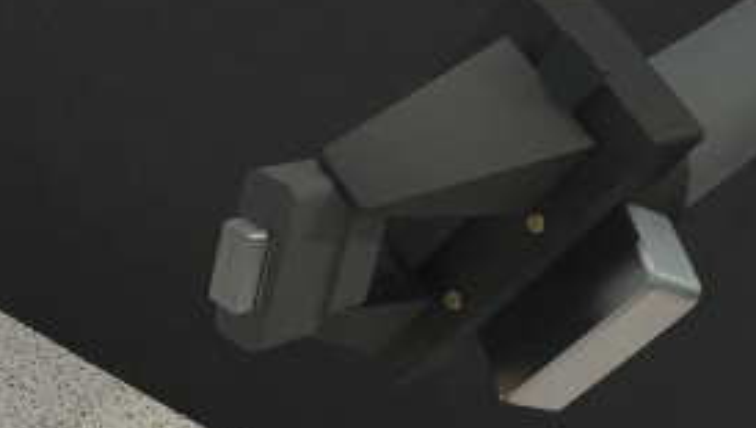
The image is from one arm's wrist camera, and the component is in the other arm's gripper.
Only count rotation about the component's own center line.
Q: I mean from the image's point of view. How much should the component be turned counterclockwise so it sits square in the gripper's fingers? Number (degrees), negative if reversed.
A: -28
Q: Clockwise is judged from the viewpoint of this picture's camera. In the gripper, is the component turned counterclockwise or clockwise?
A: counterclockwise
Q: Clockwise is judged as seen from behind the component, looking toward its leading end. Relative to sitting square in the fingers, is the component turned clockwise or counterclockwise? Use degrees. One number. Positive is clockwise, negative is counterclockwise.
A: 28
